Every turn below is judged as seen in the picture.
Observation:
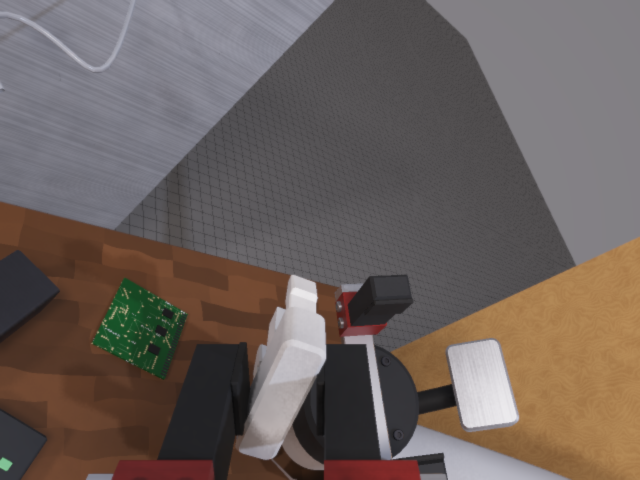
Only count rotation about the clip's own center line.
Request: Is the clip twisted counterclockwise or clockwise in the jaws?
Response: clockwise

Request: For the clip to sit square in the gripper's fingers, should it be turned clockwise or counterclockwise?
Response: counterclockwise
